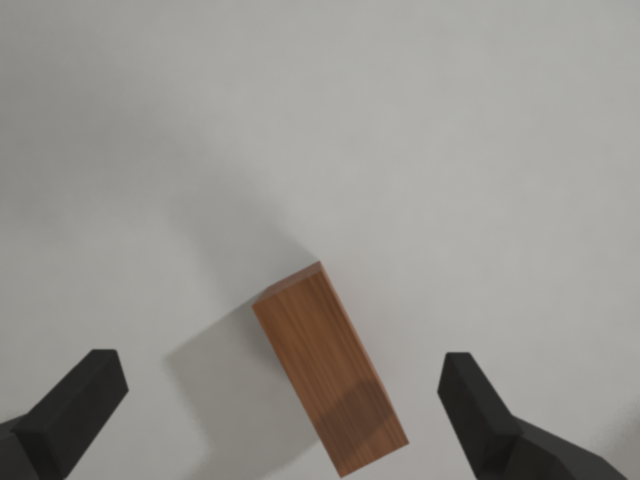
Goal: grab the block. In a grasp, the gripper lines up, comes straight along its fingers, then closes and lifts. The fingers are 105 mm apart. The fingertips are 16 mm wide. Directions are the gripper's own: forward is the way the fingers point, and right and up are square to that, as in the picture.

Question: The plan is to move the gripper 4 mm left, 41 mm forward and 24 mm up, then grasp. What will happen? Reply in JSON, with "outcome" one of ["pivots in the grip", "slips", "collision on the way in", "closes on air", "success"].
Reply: {"outcome": "slips"}

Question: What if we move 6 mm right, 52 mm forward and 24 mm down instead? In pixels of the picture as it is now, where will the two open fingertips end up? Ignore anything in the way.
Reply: (207, 328) and (405, 330)
